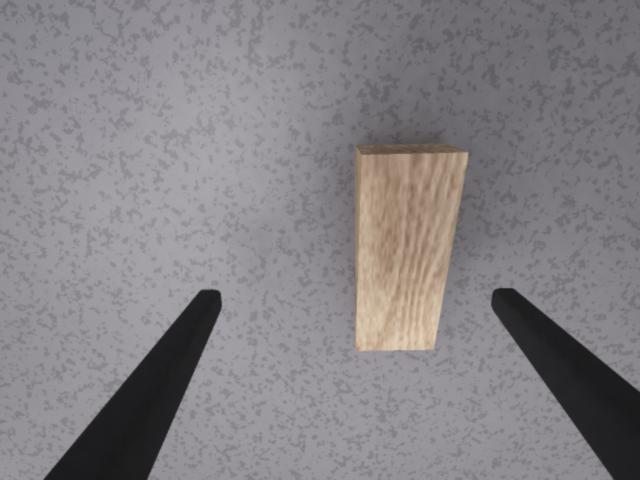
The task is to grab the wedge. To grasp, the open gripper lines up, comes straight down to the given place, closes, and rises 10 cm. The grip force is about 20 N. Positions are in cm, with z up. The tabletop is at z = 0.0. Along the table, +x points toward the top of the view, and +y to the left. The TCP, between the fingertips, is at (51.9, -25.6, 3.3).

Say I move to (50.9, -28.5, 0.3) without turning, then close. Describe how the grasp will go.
It's held firmly, and lifts cleanly.

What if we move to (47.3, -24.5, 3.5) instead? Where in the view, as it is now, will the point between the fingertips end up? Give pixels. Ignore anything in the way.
(320, 419)
